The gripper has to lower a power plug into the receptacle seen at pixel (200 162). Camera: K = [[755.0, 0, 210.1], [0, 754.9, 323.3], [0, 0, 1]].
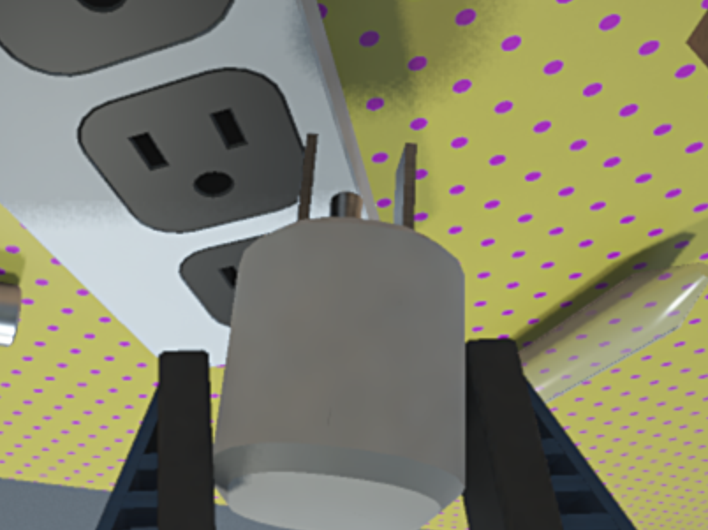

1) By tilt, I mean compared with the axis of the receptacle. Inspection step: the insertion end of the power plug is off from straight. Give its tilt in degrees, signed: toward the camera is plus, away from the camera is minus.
2°
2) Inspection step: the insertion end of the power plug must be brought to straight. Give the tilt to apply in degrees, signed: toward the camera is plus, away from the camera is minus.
-2°
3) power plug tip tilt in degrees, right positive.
10
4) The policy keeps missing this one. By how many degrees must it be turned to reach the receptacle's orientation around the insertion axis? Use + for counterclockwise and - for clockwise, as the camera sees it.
19°
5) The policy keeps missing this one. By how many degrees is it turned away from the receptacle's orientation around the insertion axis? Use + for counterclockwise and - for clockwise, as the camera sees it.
-19°
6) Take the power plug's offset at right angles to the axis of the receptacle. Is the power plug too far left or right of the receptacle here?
right
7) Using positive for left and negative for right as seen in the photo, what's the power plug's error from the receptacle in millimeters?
-21.8 mm
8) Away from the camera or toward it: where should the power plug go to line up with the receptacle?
Away from it
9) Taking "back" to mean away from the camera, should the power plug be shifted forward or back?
back
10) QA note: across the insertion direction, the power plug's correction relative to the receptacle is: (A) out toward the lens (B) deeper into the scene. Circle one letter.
B
